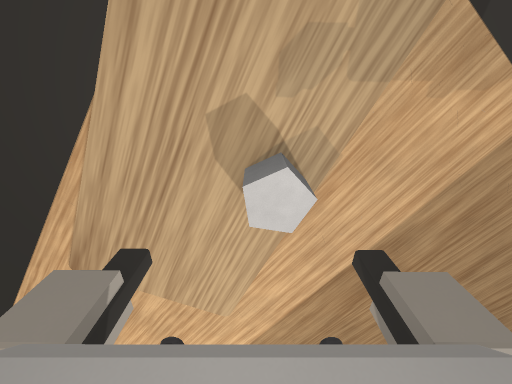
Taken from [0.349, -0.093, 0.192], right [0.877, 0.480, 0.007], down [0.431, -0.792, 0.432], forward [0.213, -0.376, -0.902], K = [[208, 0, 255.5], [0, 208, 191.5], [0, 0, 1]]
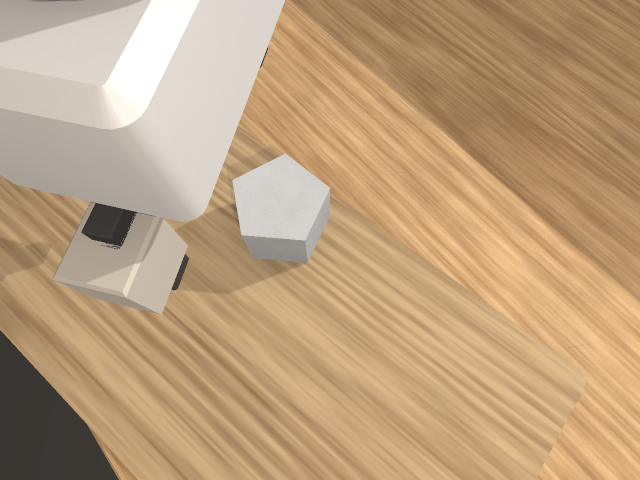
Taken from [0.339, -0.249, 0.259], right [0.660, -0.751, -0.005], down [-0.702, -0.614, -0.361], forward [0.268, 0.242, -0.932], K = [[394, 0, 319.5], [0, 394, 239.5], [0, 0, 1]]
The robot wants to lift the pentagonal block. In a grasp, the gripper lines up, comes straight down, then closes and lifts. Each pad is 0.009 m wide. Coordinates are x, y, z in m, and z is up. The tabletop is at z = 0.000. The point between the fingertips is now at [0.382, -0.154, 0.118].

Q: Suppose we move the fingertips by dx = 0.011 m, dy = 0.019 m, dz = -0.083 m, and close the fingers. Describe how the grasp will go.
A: It slips out as the fingers close.

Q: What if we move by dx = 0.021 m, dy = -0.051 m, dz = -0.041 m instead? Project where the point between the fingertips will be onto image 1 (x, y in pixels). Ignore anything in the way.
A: [245, 273]

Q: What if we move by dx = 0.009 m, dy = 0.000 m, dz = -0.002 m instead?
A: [269, 261]

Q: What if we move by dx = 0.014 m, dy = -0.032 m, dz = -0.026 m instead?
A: [249, 269]

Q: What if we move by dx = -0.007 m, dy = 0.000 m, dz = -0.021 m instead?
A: [241, 225]

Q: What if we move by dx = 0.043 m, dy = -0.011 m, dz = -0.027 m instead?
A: [302, 262]

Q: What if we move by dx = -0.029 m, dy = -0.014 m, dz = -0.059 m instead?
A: [208, 197]

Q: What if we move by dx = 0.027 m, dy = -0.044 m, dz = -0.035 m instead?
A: [256, 277]

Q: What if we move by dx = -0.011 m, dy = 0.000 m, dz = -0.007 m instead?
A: [232, 237]
